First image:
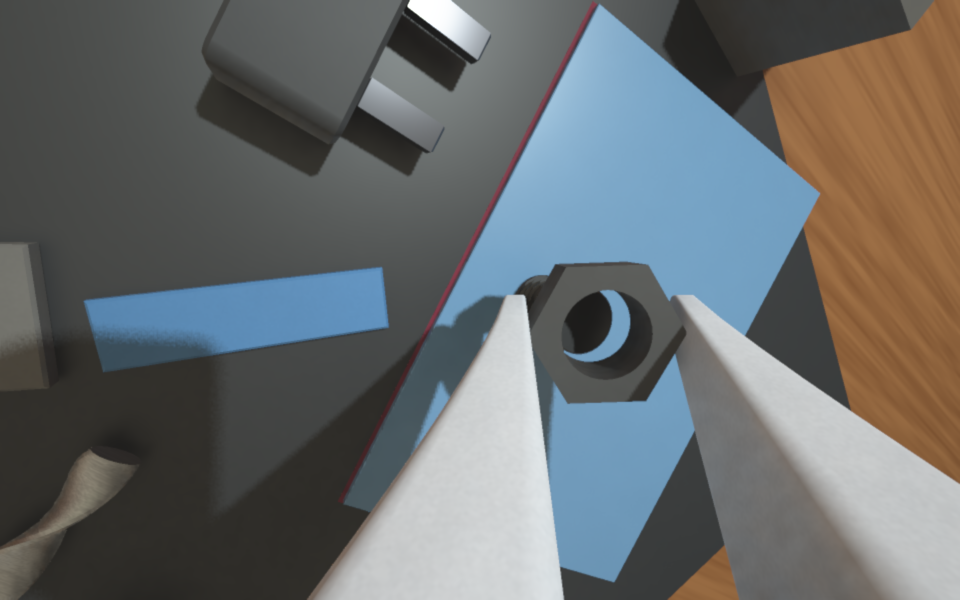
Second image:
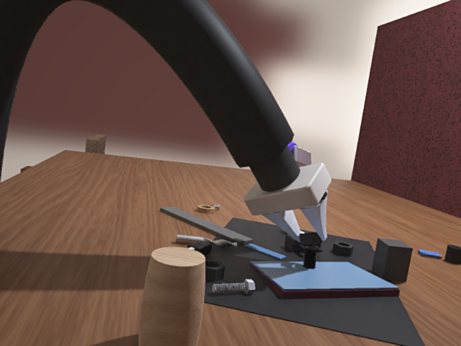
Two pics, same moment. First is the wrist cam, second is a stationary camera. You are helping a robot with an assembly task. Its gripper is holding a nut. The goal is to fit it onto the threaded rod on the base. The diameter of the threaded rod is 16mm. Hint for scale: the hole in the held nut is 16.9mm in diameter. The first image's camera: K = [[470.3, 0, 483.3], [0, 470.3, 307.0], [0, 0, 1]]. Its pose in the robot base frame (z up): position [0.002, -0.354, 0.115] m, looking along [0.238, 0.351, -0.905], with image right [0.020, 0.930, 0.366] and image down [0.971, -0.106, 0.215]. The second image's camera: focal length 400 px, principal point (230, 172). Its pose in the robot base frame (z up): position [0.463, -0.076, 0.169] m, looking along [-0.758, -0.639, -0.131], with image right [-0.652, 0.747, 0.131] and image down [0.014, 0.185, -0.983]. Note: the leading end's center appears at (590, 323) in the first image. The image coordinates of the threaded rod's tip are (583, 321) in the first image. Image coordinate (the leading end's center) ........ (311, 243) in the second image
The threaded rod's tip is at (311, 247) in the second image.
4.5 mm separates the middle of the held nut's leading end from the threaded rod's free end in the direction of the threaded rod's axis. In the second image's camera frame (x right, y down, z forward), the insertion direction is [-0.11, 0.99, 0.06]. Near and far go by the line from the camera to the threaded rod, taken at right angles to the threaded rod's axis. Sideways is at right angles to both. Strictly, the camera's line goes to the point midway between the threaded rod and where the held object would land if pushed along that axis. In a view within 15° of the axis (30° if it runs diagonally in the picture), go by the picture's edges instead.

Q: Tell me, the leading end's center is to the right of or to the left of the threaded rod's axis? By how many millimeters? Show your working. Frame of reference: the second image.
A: Leading end at (311, 243), threaded rod at (311, 247)
Gap along the axis ≈ 4.5 mm
Pushed straight on, it lands at (311, 247)
Its miss has a component of 0.3 px left
Scale that way ≈ 0.84 px/mm
Offset = 0.3 / 0.84 = 0.4 mm
Answer: Left, 0.4 mm
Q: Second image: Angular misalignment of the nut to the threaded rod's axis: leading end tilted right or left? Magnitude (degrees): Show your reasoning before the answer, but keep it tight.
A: Leading end at (311, 243)
10 mm back along its center line: (310, 235)
If it were straight, that would be at (312, 235)
The difference has a component of 2.0 px left
At about 0.84 px/mm, that's 2.0 / 0.84 = 2.4 mm
Its rear end leans asin(2.4 / 10) = 14° that way, so its leading end points right
Answer: Right, 14 degrees
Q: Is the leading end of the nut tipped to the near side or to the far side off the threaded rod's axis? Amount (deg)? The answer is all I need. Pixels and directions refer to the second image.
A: Near side, 12 degrees
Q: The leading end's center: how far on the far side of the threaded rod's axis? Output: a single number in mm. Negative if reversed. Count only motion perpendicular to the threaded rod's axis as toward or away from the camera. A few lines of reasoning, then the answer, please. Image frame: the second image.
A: The second image: leading end at (311, 243), threaded rod at (311, 247)
The first image: leading end at (590, 323), threaded rod at (583, 321)
Let g be the gap along the axis, d the offset away from the second image's camera, and s the offset to the right in the second image
s ≈ -0.4 mm
In the second image it looks 4.6 mm out along the axis: 0.98 g + 0.21 d = 4.6
In the first image it looks 1.4 mm out along the axis: 0.53 g - 0.68 d + 0.5 s = 1.4
Solving: g = 4.5 mm, d = 1.1 mm
Answer: 1.1
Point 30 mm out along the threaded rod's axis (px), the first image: (675, 360)
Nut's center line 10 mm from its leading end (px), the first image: (602, 331)
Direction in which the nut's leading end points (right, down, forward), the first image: [0.00, -0.14, 0.99]
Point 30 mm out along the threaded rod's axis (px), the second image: (314, 223)
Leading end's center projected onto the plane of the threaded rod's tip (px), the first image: (580, 318)
